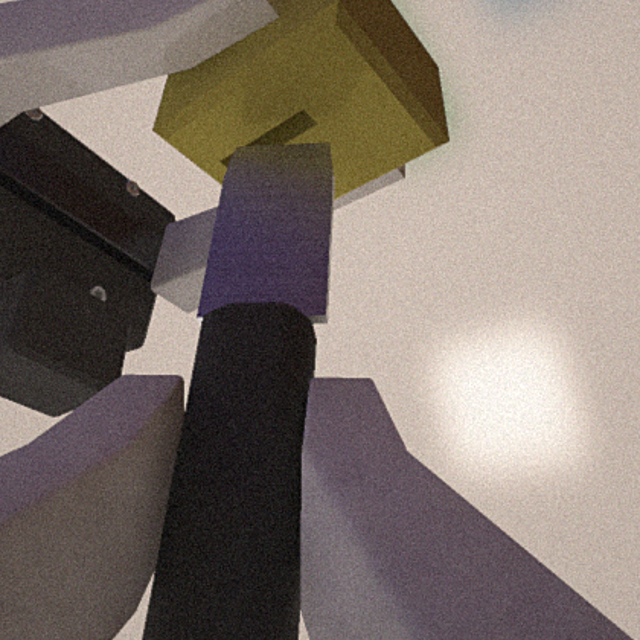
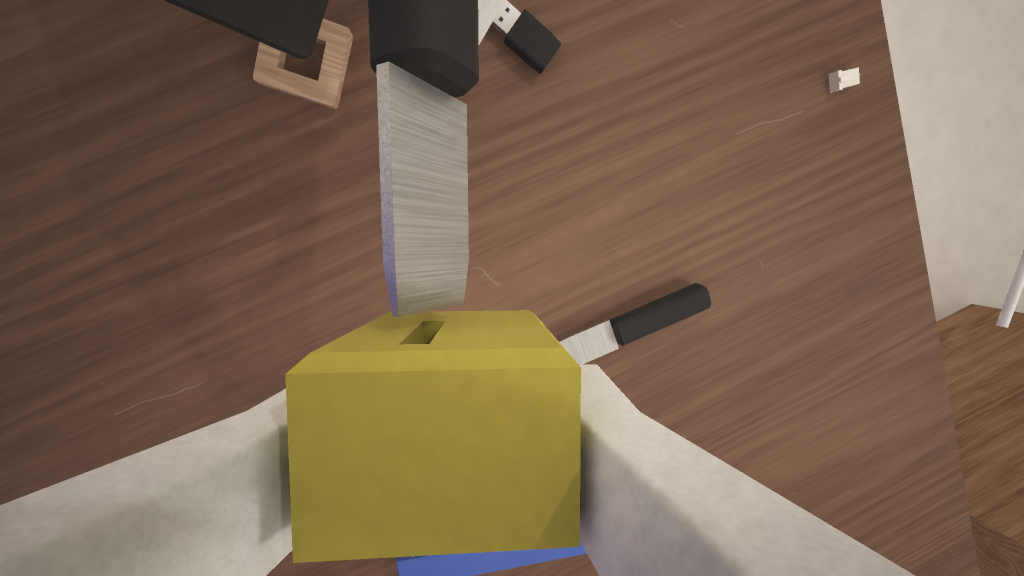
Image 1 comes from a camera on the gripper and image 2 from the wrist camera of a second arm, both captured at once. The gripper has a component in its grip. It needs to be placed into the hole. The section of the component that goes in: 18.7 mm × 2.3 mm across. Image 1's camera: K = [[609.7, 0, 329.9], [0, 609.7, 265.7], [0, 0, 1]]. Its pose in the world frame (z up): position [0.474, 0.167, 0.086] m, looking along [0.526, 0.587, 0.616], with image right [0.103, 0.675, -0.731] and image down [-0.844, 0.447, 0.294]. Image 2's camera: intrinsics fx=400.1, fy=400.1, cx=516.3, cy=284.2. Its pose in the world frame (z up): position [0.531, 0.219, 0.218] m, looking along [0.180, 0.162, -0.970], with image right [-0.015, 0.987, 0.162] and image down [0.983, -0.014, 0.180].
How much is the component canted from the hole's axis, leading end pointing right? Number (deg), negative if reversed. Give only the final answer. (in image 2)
0

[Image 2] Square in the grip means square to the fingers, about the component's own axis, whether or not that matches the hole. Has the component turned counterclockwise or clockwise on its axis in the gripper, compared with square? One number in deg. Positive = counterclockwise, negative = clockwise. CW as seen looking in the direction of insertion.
6

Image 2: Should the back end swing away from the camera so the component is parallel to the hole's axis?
yes

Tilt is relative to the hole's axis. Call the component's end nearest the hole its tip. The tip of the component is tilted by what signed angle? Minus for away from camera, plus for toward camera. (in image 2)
-2°

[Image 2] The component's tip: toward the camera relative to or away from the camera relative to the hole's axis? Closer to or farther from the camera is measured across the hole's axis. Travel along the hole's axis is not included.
away

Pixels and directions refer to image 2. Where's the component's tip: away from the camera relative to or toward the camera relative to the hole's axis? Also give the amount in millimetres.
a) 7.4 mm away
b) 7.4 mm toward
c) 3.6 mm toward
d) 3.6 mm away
d

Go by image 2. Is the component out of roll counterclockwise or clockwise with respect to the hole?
clockwise
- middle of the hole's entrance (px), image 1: [266, 143]
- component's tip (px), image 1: [283, 146]
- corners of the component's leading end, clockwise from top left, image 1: [236, 146], [329, 142], [330, 147], [237, 151]
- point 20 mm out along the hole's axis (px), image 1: [257, 227]
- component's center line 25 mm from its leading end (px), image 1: [269, 261]
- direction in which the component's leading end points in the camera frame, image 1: [0.04, -0.81, 0.58]
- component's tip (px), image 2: [432, 309]
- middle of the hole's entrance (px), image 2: [425, 330]
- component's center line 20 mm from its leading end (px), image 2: [429, 186]
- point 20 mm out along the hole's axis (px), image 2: [423, 202]
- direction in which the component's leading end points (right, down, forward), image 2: [0.00, 1.00, 0.09]
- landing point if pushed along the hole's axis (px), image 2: [432, 326]
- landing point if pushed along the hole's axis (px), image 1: [284, 135]
